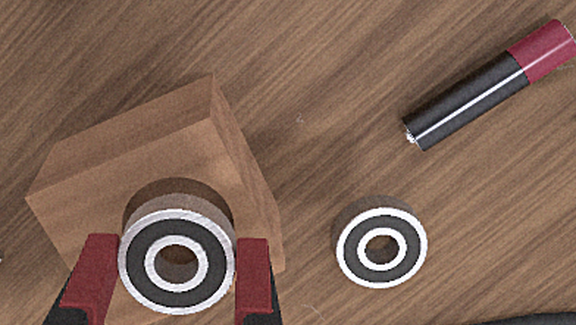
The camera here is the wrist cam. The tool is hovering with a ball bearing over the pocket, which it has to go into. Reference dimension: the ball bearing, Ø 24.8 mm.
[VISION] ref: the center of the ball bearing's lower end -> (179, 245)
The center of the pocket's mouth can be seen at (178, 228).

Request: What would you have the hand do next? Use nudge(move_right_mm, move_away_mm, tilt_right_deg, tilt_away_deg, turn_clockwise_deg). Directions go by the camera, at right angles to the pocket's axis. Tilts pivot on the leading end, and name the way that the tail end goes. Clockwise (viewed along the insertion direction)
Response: nudge(-0.8, 0.9, 1, 2, 0)
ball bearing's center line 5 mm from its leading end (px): (177, 256)
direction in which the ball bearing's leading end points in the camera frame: [0.00, -0.37, 0.93]
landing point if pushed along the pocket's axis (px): (182, 225)
